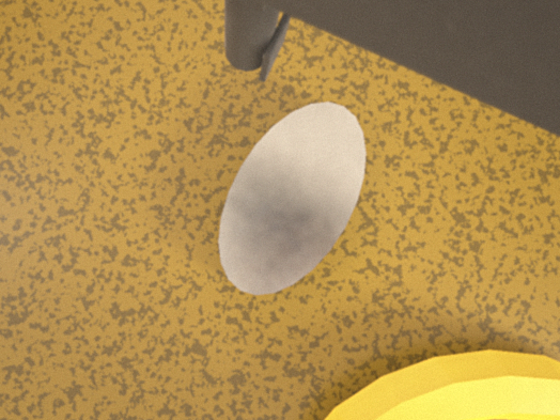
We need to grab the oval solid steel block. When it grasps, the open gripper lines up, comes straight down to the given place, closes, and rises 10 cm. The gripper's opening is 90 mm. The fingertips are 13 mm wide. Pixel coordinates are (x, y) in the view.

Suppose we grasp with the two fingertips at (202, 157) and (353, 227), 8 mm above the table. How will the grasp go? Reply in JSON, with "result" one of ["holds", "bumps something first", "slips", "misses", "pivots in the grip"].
{"result": "holds"}
